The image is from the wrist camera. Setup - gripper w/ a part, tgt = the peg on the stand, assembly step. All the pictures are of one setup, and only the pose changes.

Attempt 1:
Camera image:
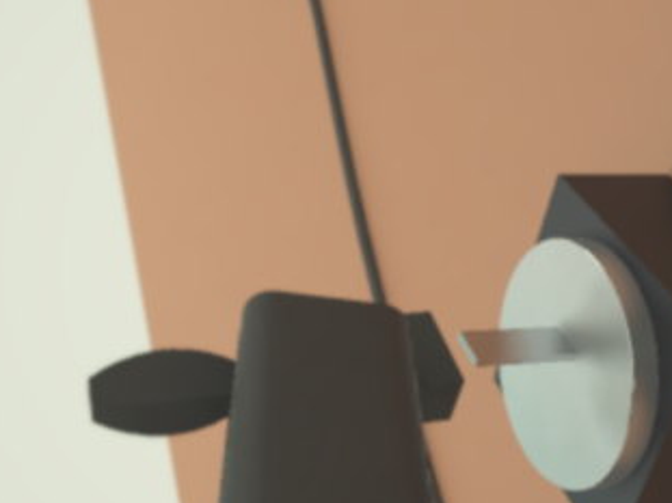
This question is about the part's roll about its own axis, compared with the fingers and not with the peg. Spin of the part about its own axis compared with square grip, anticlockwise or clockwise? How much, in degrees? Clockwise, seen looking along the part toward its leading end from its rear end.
Clockwise, 7.7 deg

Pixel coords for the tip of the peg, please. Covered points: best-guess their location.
(467, 348)

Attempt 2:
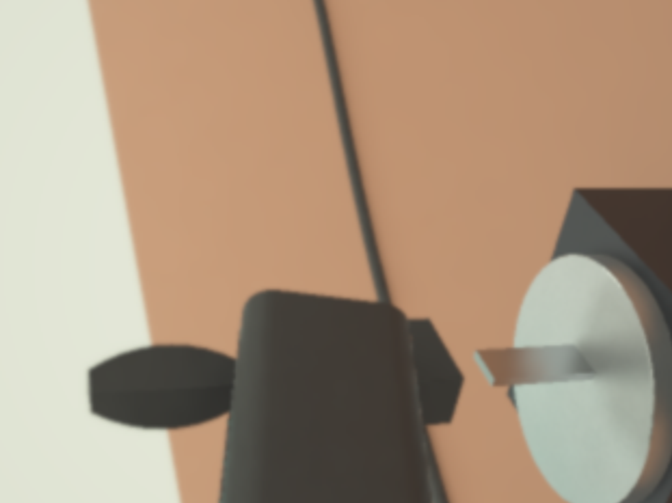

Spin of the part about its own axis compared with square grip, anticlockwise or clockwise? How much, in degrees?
0.0 deg

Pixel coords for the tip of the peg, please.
(483, 368)

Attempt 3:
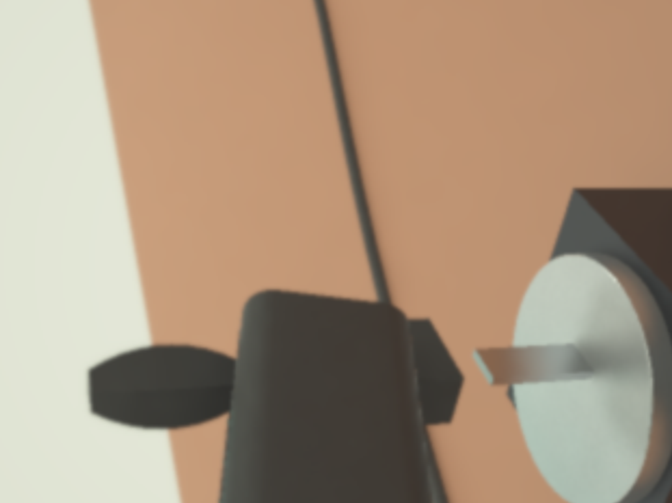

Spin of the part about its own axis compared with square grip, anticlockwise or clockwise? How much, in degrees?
0.0 deg

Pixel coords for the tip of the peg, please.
(482, 367)

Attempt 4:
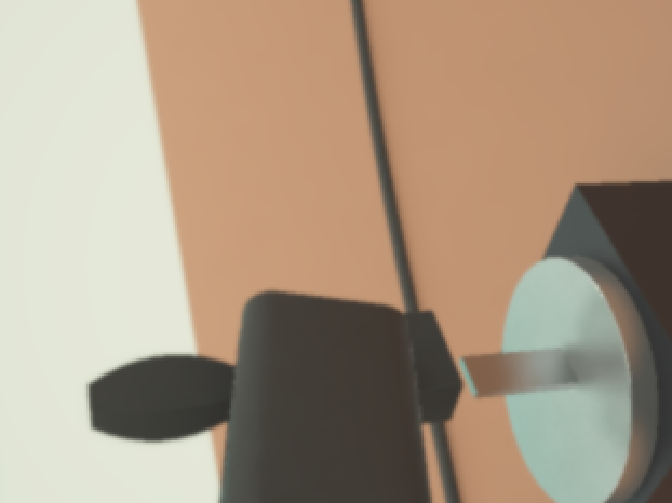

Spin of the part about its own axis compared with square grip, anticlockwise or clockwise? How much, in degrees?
Clockwise, 11.8 deg

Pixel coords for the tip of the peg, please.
(467, 377)

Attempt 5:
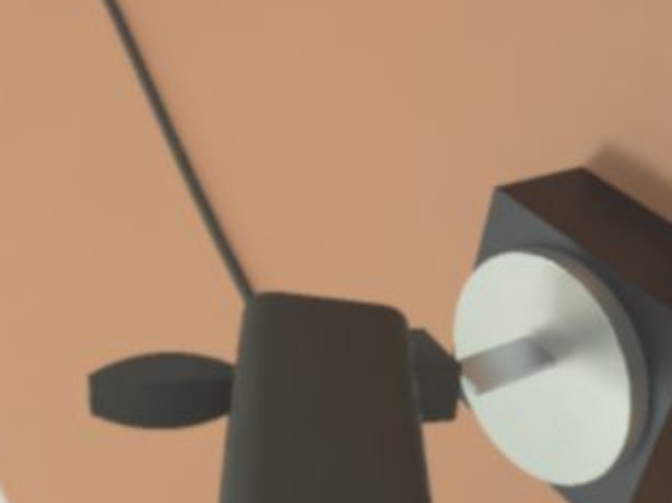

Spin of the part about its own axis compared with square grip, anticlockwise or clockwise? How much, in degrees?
Anticlockwise, 15.0 deg

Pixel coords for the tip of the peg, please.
(462, 379)

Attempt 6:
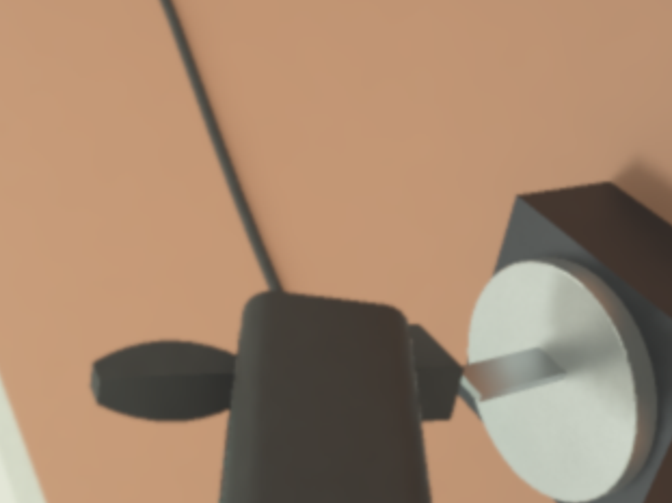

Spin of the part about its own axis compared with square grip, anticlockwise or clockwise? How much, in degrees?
Anticlockwise, 10.0 deg

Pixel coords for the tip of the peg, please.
(466, 384)

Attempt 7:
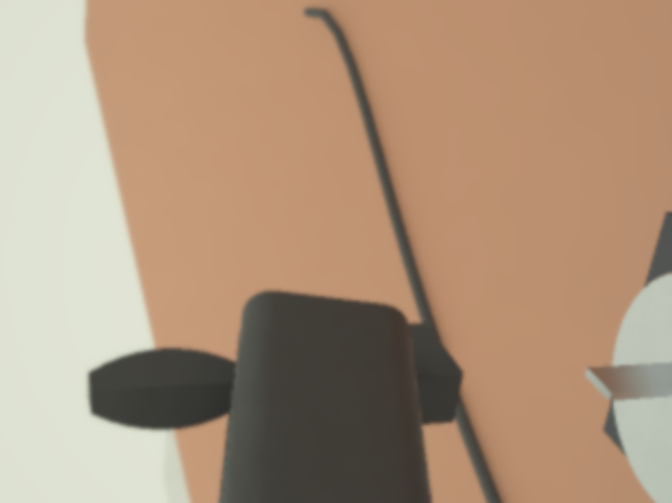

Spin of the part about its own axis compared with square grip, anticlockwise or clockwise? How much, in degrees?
Anticlockwise, 7.5 deg

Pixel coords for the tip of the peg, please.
(597, 384)

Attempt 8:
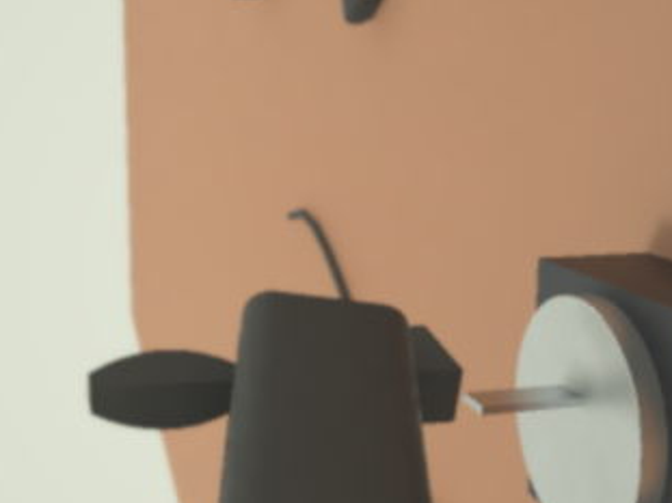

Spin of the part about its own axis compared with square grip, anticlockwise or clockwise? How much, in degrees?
Anticlockwise, 10.9 deg

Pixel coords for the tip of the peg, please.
(472, 403)
